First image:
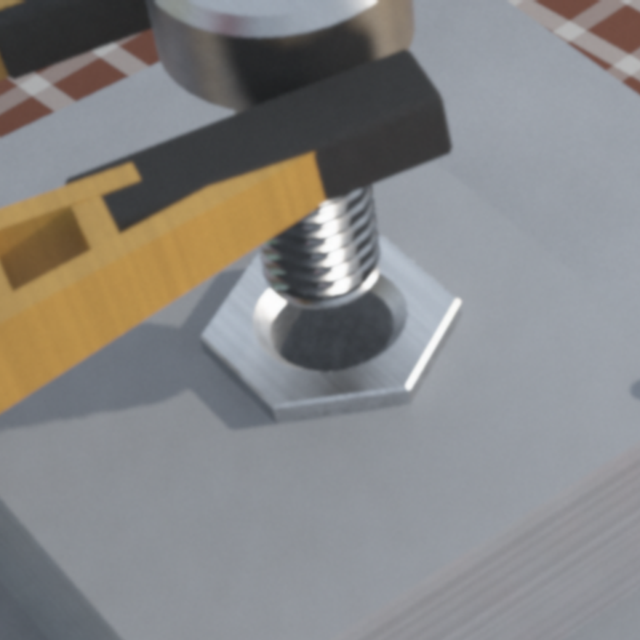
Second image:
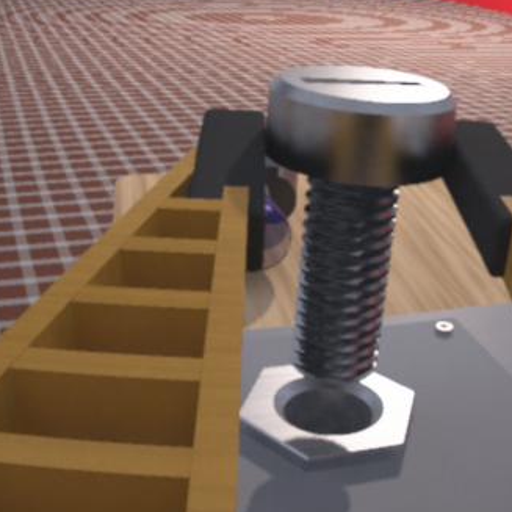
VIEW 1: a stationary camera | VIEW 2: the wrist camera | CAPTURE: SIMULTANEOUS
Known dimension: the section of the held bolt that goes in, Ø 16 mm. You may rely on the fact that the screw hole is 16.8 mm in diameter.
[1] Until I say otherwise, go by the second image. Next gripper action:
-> It's lined up and straight, so slide it straight in.
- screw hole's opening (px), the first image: (330, 316)
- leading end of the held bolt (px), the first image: (322, 269)
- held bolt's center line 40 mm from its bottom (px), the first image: (285, 24)
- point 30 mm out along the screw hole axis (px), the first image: (302, 143)
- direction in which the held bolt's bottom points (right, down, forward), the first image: [0.01, 0.66, 0.75]
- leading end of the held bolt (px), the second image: (332, 363)
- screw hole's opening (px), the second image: (328, 403)
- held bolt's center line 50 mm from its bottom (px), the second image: (363, 92)
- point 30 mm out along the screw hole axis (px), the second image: (341, 257)
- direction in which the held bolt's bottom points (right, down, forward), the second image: [-0.09, 0.96, 0.27]
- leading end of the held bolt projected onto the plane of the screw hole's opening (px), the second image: (329, 403)
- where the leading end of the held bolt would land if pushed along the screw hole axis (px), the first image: (330, 317)
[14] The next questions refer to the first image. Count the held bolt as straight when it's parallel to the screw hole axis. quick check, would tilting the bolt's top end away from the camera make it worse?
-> no
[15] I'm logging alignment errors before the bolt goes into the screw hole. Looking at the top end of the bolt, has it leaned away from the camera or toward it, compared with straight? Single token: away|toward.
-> toward
